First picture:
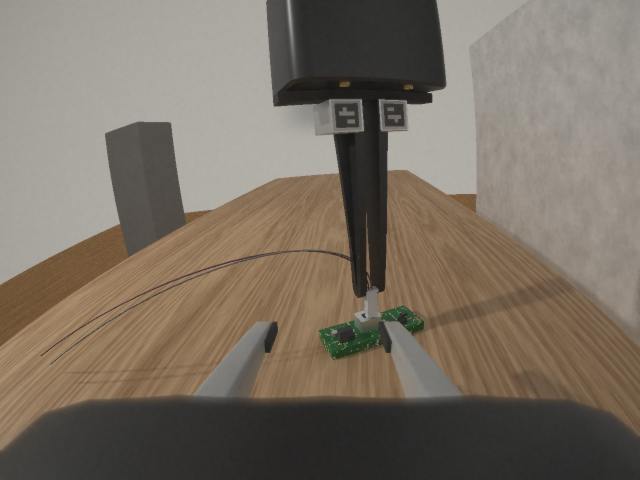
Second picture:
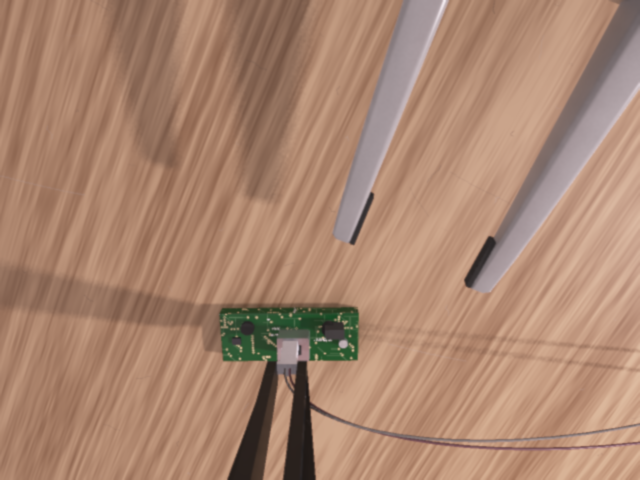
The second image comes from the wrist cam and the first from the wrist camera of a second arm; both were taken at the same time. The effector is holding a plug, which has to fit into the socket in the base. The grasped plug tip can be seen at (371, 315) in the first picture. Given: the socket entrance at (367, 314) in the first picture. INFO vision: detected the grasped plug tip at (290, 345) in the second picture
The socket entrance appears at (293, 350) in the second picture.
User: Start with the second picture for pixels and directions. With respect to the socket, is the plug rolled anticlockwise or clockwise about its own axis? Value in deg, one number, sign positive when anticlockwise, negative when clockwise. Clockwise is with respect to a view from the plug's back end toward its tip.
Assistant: 0
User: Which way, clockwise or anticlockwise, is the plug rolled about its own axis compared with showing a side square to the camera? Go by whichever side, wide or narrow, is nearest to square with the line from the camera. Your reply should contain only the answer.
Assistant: Anticlockwise
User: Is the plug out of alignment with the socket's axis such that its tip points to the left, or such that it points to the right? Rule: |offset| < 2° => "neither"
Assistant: neither
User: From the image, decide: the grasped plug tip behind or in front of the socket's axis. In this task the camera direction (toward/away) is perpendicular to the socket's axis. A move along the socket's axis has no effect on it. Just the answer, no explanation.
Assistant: In front
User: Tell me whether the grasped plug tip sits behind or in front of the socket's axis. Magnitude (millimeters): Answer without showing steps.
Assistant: 3 mm in front
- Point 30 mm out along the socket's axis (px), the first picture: (366, 272)
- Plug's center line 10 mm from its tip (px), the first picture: (370, 302)
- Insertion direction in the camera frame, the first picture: [0.08, 0.94, 0.34]
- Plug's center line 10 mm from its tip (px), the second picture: (289, 357)
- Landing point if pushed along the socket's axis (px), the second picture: (290, 344)
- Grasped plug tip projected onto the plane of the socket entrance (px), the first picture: (371, 316)
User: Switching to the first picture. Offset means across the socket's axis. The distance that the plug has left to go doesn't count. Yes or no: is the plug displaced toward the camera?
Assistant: Yes
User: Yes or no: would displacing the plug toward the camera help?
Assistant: No
